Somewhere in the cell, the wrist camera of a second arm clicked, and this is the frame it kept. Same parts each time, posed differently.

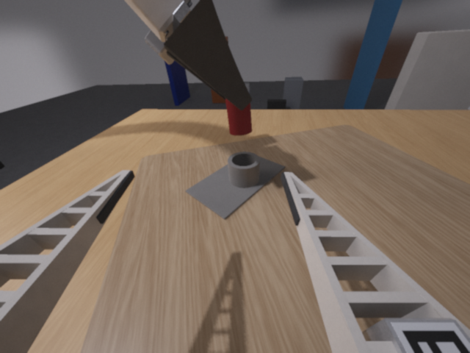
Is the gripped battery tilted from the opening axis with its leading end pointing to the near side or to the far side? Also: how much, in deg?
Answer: Near side, 6°
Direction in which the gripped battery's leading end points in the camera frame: [0.11, 0.85, 0.51]

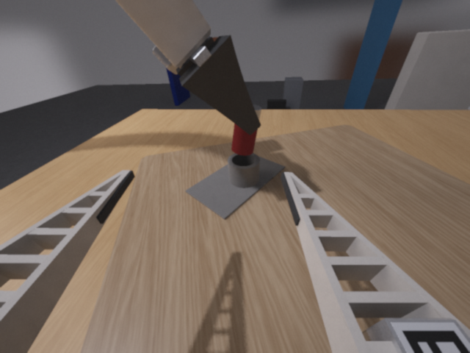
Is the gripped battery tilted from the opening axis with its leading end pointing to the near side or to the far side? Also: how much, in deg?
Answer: Near side, 3°
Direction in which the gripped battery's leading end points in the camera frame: [-0.12, 0.82, 0.56]

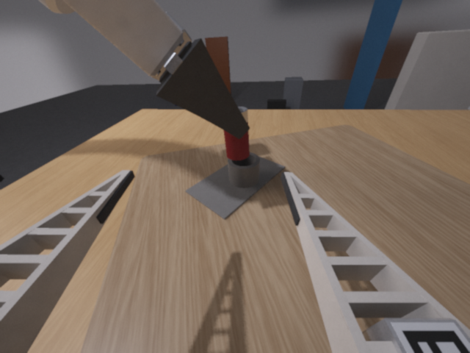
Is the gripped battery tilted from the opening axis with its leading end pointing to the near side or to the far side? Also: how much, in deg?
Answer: Near side, 3°
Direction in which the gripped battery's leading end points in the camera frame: [0.08, 0.82, 0.56]

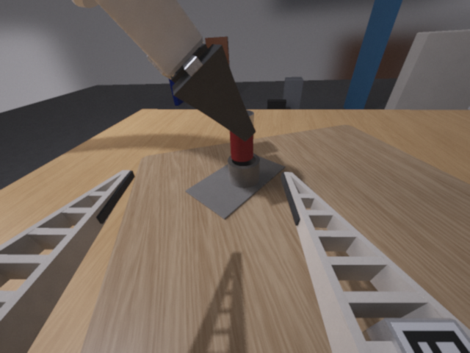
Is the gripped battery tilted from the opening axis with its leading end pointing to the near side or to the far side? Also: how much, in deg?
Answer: Near side, 2°
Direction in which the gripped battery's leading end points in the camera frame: [0.04, 0.82, 0.57]

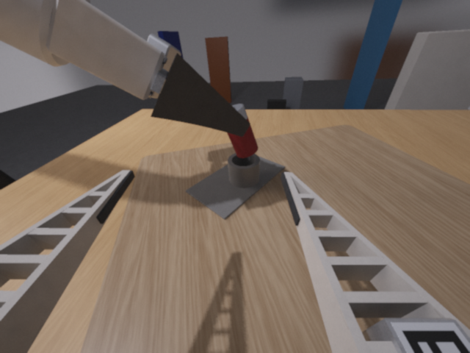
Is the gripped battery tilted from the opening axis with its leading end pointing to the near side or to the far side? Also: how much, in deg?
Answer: Far side, 2°
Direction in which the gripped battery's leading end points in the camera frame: [0.36, 0.73, 0.58]

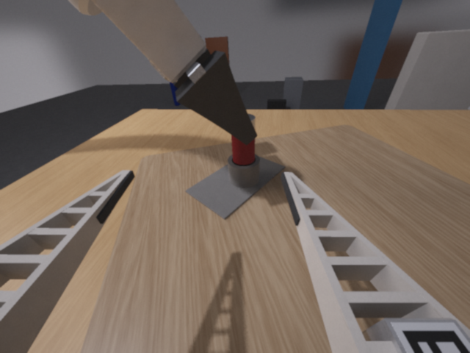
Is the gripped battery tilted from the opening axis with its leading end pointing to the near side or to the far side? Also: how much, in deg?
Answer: 0°
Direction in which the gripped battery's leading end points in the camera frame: [0.05, 0.80, 0.60]

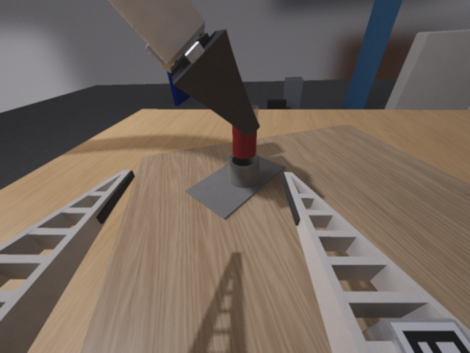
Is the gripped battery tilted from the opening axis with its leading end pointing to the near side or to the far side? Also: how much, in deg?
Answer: Near side, 5°
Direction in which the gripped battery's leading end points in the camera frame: [0.01, 0.85, 0.53]
